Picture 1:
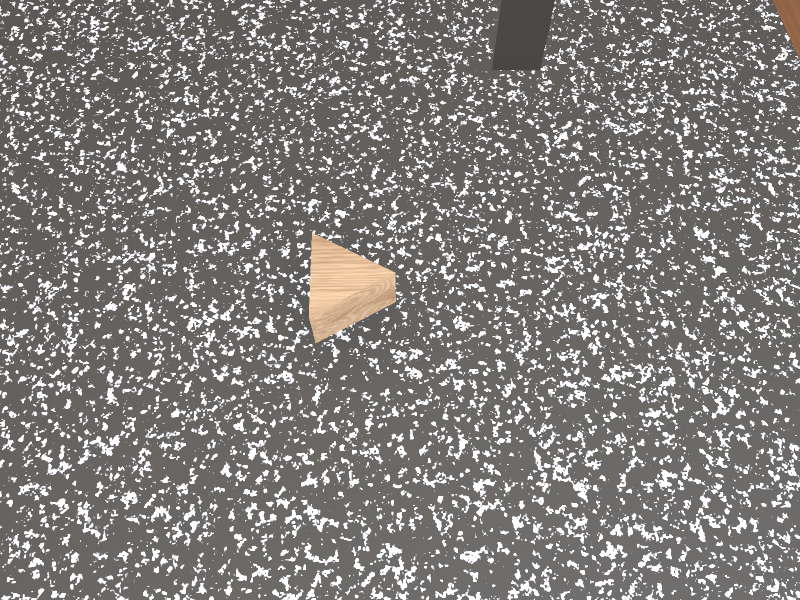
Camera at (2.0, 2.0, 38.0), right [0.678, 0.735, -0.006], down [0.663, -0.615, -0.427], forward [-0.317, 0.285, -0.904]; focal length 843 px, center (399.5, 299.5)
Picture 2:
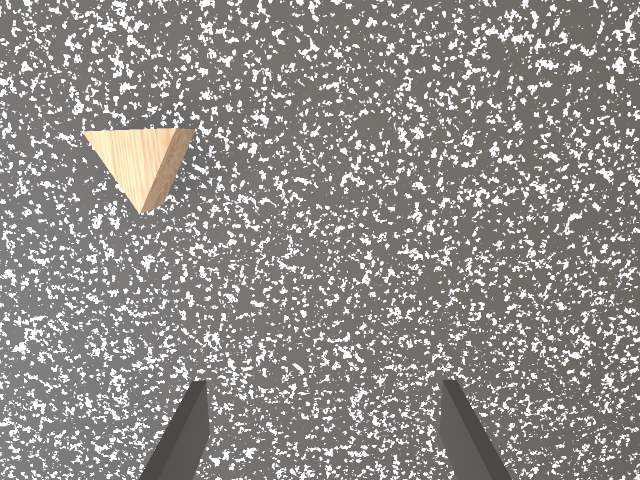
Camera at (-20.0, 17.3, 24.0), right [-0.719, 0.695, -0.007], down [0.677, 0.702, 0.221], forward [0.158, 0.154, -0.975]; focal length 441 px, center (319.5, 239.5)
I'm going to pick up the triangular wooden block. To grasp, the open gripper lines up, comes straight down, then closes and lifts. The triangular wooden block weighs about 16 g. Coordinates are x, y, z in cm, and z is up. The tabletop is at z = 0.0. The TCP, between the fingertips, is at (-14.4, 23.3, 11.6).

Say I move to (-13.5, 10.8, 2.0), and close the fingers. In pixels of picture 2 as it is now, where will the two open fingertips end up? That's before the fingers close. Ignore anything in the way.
(58, 136) and (208, 135)

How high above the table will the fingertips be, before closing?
2.0 cm

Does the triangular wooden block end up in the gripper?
Yes.

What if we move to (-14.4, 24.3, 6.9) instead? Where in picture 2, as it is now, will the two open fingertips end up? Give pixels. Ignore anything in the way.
(254, 357) and (427, 356)

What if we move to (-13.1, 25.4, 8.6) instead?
(244, 417) and (430, 417)
